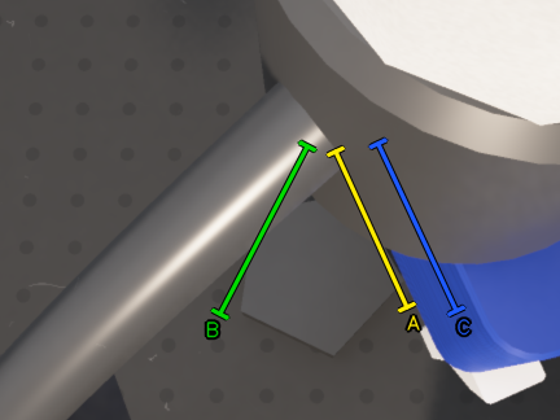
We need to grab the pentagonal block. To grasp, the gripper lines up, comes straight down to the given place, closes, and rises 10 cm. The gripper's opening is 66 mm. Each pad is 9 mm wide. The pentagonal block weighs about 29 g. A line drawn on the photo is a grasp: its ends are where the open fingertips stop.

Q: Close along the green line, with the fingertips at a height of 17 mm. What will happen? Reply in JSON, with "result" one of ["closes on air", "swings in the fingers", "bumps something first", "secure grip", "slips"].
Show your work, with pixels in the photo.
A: Open fingertips: (220, 314) and (307, 146)
Way in: clear.
Between the pads: nothing. They close 2 mm short of it.
Answer: {"result": "closes on air"}
